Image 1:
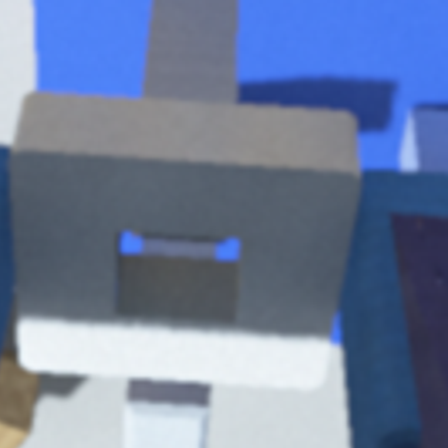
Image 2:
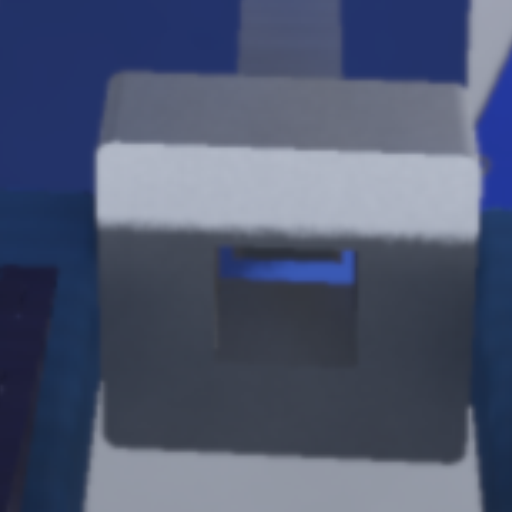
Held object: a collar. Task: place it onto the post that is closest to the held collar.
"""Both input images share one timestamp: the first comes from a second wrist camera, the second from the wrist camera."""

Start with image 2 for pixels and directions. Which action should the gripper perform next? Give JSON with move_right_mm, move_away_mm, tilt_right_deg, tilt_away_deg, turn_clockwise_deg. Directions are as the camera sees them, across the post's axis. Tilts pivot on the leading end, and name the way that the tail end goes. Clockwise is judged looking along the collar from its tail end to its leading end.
{"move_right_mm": 0.1, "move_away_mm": 0.1, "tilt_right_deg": 0, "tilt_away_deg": 0, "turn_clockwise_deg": 0}
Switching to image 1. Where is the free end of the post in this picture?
[180, 213]
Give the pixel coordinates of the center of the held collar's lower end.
[182, 215]
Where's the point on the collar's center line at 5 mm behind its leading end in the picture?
[178, 266]
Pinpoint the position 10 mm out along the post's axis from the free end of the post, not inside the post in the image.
[173, 317]
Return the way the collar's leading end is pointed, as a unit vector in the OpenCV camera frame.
[0.05, -0.66, 0.75]
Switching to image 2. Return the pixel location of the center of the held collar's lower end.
[286, 224]
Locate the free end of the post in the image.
[288, 224]
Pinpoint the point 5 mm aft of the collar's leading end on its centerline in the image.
[285, 290]
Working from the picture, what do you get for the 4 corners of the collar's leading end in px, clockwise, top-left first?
[108, 67], [470, 80], [456, 375], [114, 359]
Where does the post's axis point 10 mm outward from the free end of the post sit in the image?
[286, 361]
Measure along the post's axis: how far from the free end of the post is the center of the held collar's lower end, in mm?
0.2 mm
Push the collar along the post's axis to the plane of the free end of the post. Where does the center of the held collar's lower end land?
[286, 222]
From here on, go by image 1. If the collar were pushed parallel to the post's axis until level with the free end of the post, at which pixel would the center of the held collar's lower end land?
[182, 214]
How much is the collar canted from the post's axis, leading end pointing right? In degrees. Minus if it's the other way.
0
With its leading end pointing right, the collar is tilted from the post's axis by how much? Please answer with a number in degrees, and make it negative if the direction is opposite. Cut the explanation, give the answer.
0
